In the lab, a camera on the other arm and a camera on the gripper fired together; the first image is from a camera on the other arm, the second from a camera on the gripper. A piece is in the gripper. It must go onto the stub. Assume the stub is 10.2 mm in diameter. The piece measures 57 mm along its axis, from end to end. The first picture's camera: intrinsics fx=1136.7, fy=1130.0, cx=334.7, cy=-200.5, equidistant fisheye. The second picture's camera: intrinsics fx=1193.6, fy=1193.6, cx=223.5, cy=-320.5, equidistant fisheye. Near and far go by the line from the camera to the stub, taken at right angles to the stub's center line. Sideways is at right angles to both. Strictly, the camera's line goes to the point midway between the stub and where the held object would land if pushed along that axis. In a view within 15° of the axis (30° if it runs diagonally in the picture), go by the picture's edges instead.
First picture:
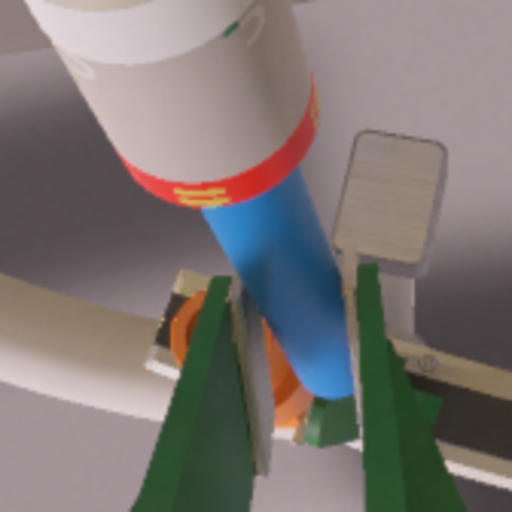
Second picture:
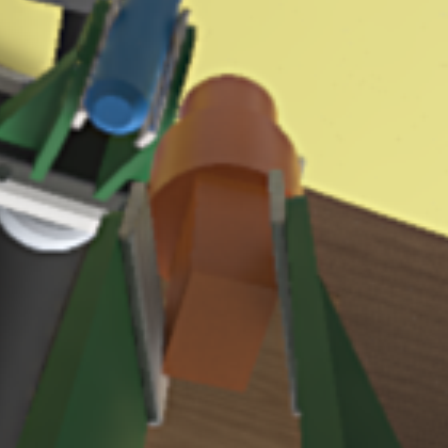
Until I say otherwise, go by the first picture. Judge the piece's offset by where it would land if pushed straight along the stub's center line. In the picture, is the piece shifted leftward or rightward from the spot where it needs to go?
It's shifted leftward.
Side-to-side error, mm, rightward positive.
-11 mm
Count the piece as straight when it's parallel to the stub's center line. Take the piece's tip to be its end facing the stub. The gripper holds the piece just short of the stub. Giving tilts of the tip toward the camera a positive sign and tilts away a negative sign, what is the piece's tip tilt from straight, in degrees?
+10°
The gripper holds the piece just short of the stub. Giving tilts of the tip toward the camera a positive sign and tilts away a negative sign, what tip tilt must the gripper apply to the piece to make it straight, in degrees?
-10°
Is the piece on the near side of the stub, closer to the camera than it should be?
No
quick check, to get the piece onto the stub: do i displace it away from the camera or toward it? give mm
toward the camera, 14 mm
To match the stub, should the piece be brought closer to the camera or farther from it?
Closer
